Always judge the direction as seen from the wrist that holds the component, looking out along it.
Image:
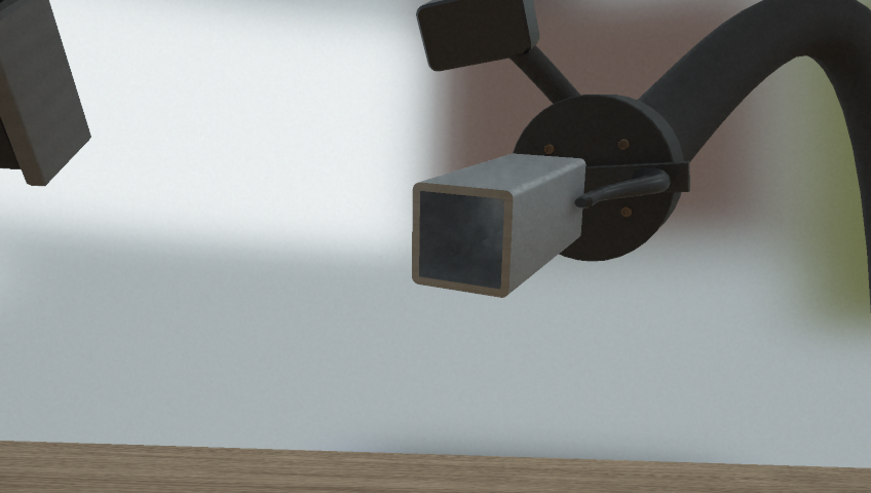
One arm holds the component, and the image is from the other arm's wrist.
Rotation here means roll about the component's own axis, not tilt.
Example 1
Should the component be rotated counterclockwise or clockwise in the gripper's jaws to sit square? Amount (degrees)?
Clockwise, 7°
